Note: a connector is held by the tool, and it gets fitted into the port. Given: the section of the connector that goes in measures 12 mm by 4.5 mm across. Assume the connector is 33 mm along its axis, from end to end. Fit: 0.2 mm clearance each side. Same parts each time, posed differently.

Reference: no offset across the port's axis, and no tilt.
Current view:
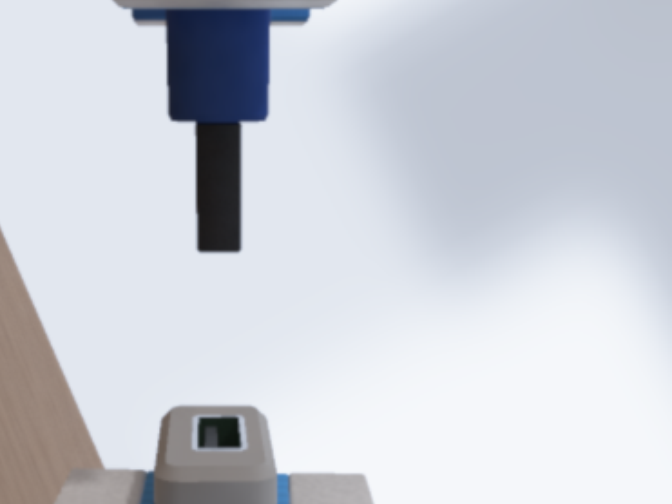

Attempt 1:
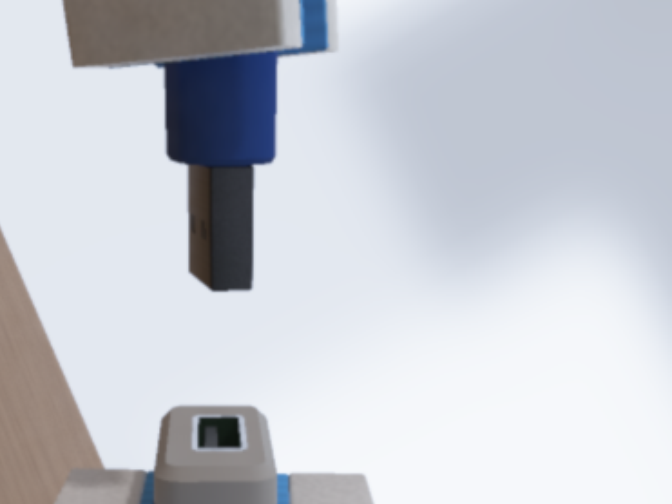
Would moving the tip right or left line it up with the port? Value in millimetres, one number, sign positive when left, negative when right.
+0.1
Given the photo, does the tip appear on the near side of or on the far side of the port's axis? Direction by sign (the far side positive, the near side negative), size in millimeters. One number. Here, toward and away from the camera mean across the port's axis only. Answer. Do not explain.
0.0
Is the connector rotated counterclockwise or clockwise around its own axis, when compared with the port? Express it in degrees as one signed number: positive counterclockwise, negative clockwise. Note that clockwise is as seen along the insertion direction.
+12
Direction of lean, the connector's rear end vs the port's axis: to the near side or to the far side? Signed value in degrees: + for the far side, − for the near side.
0
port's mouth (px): (219, 432)

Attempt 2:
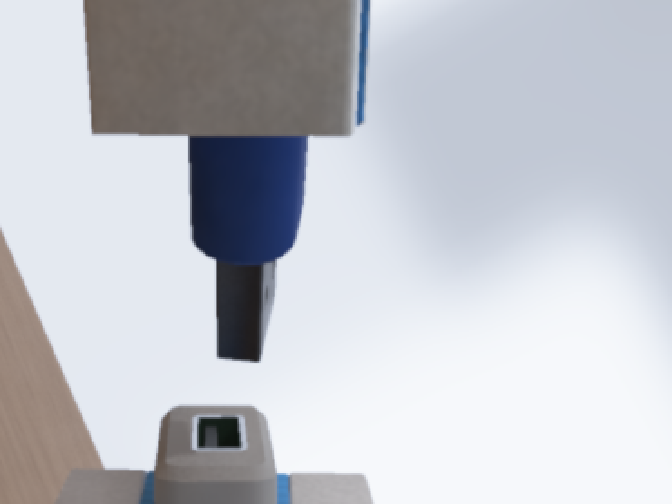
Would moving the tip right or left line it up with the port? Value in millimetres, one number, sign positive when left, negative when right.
+3.0
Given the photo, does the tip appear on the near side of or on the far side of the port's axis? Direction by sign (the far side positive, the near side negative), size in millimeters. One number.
-4.5
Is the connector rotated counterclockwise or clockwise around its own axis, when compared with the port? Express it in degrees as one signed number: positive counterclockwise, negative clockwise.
-10
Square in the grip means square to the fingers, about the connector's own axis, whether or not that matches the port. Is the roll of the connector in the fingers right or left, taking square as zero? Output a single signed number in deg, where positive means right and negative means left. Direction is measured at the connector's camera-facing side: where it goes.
0
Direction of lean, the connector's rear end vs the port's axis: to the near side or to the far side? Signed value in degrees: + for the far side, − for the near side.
-25
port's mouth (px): (219, 432)

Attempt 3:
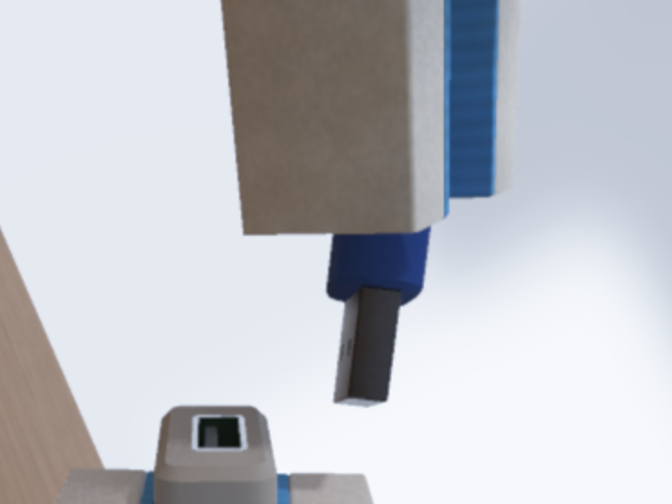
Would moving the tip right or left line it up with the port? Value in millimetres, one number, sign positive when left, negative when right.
+15.7
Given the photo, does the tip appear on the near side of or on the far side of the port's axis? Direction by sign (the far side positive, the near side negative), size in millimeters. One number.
+2.8
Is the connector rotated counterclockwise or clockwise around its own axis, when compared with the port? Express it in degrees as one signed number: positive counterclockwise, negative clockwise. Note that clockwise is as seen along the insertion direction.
0
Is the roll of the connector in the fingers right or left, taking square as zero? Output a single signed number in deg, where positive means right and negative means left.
+29
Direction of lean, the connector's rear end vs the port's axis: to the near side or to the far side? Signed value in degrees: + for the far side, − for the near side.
+19
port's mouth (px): (219, 432)

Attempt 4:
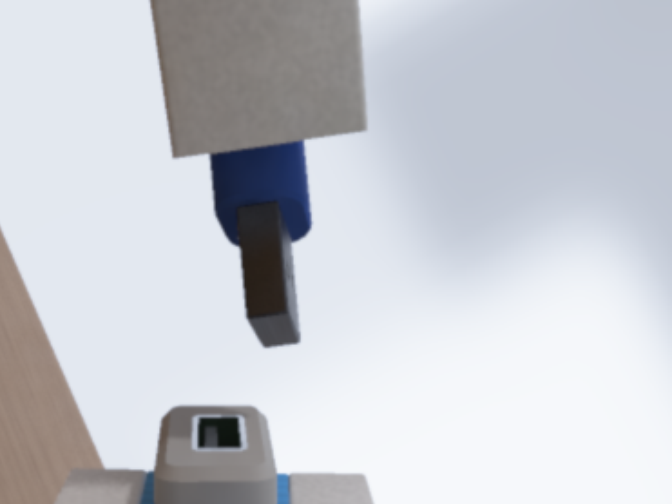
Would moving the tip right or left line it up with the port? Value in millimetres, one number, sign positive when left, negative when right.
+6.1
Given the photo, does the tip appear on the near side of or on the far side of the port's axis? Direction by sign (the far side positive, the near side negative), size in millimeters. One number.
-0.4
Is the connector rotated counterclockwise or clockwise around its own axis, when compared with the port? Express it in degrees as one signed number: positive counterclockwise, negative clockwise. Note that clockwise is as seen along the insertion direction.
-10
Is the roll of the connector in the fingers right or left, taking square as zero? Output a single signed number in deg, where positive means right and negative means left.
-9
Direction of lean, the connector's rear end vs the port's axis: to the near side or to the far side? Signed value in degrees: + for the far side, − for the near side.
+28
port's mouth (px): (219, 432)

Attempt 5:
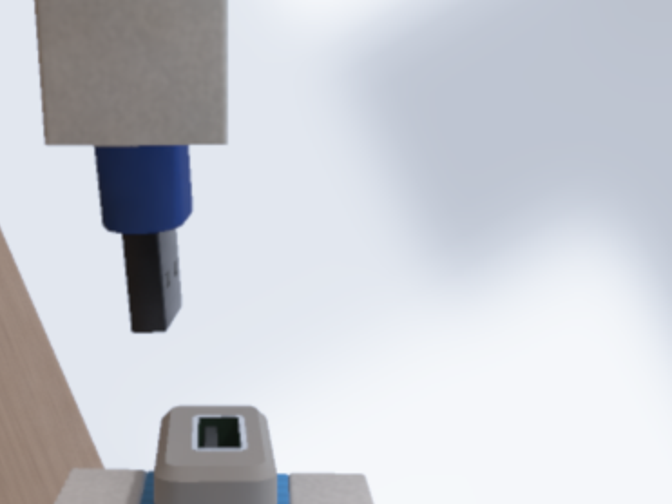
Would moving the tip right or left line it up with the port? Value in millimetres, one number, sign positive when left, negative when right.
-7.1
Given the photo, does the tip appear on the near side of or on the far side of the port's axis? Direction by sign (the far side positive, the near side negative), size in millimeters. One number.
+19.5
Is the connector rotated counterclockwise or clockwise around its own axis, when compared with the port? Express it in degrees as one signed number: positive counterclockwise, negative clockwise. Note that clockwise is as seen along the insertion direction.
-8
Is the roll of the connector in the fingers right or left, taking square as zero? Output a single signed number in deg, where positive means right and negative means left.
-8
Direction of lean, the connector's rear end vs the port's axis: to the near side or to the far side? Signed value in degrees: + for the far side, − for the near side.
-4
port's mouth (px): (219, 432)

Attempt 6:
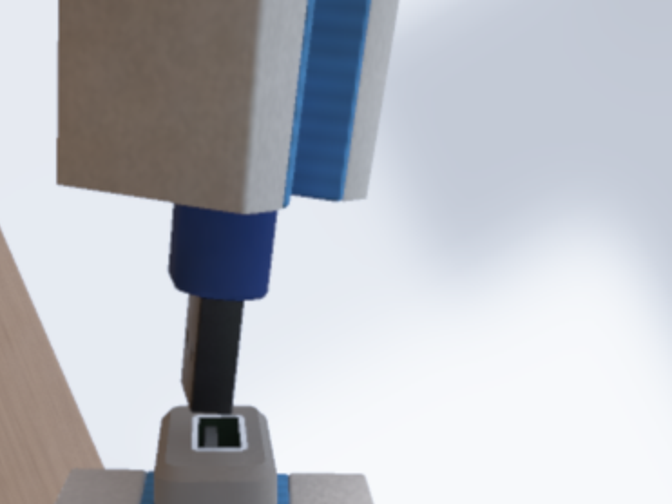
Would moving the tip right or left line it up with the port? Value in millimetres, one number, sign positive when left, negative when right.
-1.5
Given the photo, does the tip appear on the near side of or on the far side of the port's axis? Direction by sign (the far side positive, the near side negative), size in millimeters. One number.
-2.6
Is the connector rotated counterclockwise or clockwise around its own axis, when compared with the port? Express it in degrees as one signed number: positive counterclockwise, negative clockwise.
+6
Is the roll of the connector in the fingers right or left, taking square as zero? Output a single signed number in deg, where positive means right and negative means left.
+31
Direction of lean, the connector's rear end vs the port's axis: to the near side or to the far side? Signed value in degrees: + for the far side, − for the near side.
0
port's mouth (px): (219, 432)

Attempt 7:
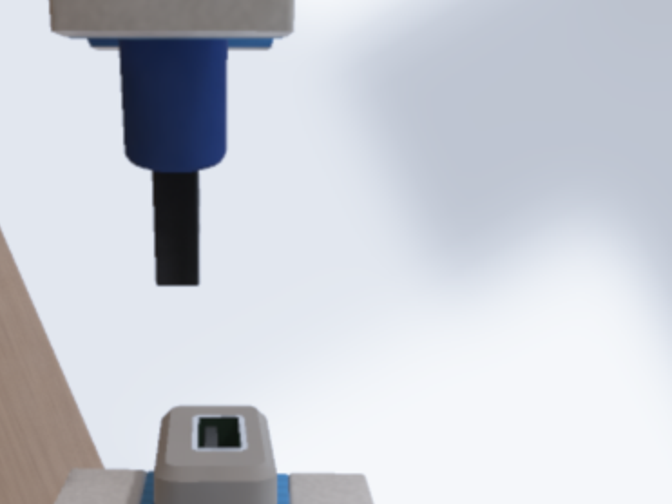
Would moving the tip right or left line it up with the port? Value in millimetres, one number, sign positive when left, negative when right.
-4.2
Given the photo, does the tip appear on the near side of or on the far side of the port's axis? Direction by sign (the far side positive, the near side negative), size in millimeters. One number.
+0.3
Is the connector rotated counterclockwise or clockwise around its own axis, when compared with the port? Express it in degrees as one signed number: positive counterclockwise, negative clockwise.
0
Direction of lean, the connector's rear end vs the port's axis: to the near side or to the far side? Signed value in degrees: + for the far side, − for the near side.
-16
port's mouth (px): (219, 432)
